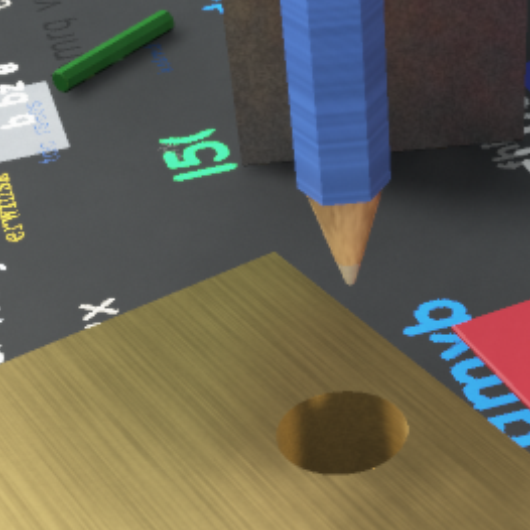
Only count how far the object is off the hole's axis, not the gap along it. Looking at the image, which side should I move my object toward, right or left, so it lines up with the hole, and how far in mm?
Left, 2.7 mm
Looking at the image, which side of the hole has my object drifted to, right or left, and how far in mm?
Right, 2.7 mm
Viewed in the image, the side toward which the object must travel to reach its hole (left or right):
Left
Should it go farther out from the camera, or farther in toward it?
Farther out from the camera, 2.5 mm.
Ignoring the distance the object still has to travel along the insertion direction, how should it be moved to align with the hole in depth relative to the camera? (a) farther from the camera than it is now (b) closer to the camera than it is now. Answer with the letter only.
a
